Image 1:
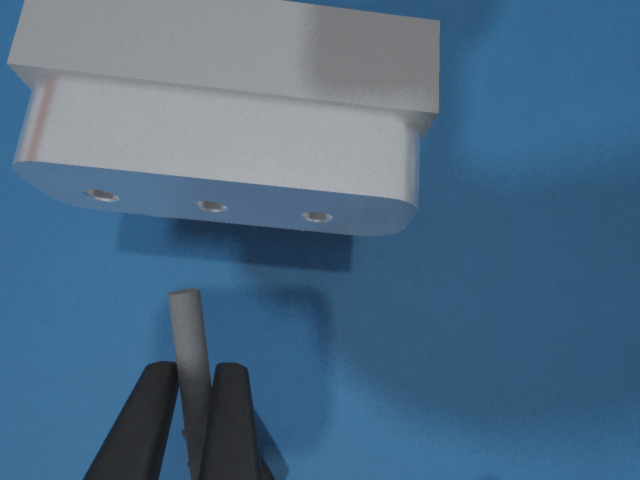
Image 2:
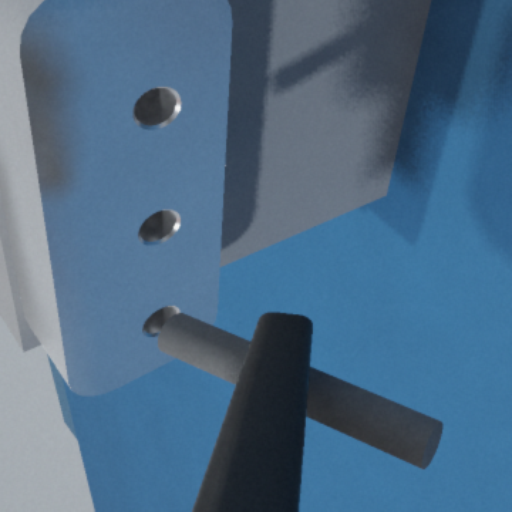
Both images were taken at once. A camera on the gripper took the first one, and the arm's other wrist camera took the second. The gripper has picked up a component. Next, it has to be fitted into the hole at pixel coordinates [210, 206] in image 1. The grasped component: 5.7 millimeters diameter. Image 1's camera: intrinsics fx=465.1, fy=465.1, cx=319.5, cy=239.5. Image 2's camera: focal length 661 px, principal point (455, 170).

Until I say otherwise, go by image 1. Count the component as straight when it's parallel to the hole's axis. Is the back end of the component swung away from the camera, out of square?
Yes
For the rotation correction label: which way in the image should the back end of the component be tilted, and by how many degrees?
Left, 15°
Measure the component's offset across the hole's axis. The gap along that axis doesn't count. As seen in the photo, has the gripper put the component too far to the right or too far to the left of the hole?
It has put it too far to the left.
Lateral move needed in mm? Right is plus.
2.6 mm
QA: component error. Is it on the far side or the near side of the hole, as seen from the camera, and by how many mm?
Near side, 7.8 mm
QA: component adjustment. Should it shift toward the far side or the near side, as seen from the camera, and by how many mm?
Far side, 7.8 mm
